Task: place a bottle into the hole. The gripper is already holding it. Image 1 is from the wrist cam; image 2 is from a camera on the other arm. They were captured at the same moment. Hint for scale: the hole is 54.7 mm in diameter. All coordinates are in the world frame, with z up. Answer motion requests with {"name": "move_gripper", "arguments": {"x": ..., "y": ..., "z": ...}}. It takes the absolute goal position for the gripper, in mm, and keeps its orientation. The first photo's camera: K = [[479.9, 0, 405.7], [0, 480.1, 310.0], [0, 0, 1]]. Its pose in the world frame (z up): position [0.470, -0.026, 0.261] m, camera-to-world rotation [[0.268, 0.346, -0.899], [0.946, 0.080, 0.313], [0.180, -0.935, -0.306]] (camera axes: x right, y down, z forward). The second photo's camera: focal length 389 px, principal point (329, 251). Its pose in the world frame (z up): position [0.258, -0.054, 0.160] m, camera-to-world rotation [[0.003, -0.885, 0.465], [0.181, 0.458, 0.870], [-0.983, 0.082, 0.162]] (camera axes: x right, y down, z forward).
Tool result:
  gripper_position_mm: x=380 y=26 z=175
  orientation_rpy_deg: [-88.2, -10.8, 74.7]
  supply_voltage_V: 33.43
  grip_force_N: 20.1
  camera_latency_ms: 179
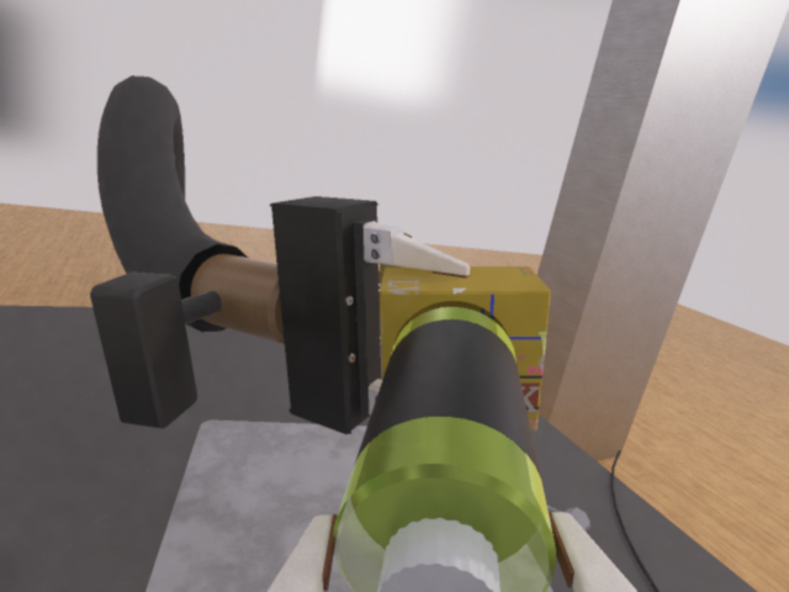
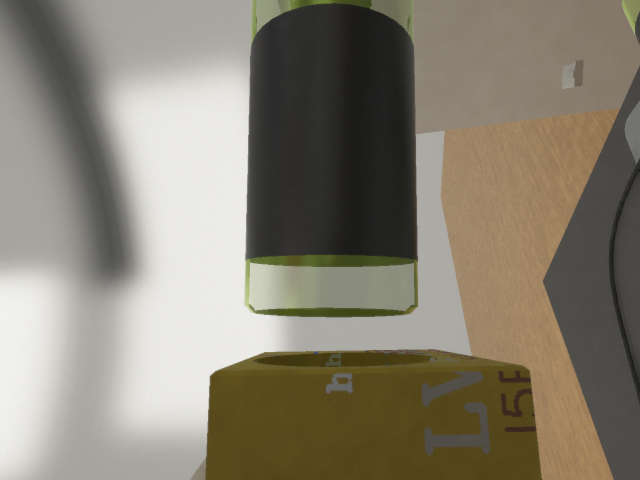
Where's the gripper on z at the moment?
175 mm

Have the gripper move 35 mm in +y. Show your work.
Now at x=380 y=26 z=175
Move by x=0 y=35 z=0
x: 380 + 0 = 380
y: 26 + 35 = 61
z: 175 + 0 = 175
Final answer: {"name": "move_gripper", "arguments": {"x": 380, "y": 61, "z": 175}}
